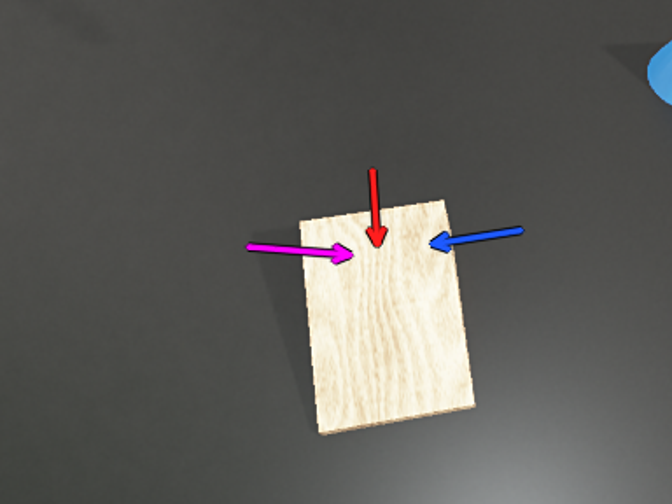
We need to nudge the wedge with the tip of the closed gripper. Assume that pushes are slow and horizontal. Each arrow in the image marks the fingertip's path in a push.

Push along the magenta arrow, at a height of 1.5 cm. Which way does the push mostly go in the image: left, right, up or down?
right

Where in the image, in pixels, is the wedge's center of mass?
(386, 294)

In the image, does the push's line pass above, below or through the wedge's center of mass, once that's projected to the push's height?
Above it

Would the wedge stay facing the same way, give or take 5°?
No
